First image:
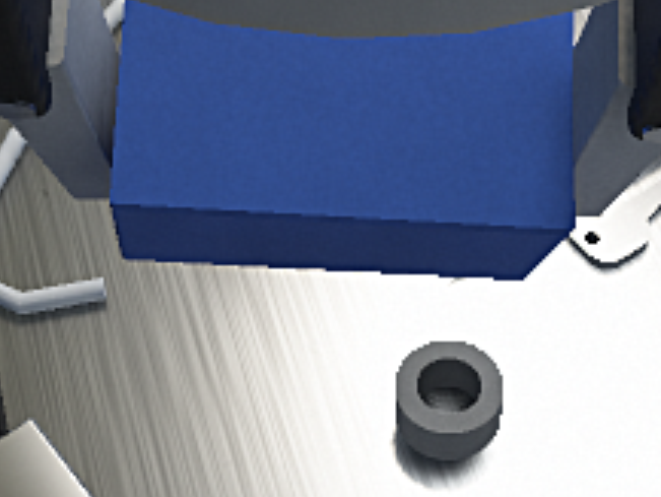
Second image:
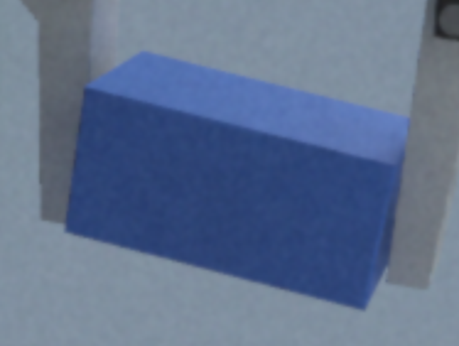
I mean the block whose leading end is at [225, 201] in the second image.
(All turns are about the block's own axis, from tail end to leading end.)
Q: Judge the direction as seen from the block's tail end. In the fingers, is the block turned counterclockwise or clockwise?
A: counterclockwise

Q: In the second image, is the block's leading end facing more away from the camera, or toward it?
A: toward

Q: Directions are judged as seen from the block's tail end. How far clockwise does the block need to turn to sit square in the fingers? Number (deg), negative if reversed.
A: 4.5

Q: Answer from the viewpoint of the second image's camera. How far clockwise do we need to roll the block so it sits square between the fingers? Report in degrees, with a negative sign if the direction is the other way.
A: -4.5
